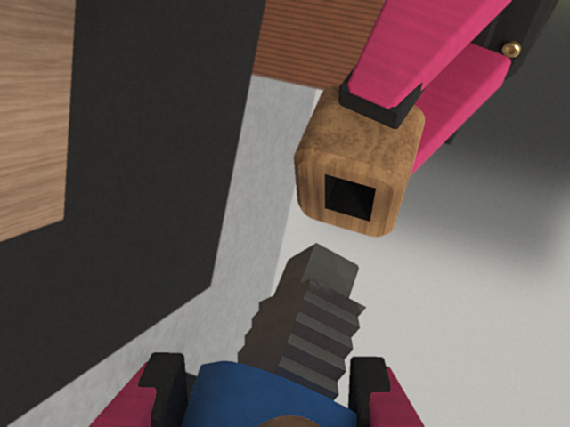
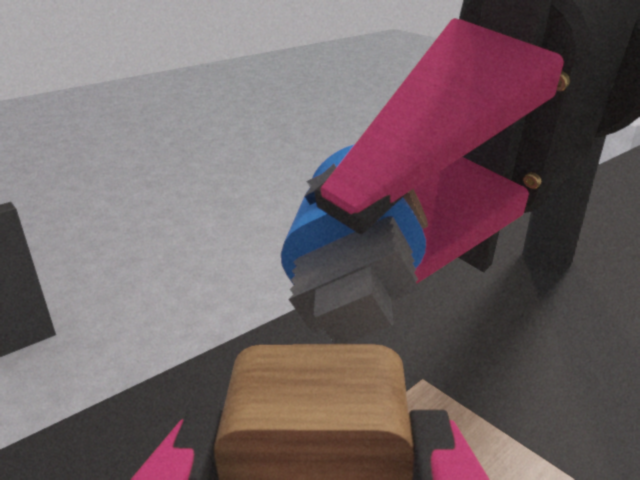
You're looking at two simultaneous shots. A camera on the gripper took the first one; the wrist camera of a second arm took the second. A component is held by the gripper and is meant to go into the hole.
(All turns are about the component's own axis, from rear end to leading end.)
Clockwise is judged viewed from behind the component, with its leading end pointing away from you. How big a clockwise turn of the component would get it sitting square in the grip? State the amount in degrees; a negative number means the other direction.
-24.6

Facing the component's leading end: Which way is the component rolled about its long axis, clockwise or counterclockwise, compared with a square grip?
Counterclockwise

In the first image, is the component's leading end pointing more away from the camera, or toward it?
Away

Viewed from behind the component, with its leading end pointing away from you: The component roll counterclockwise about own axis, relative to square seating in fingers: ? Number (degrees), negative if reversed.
-24.6
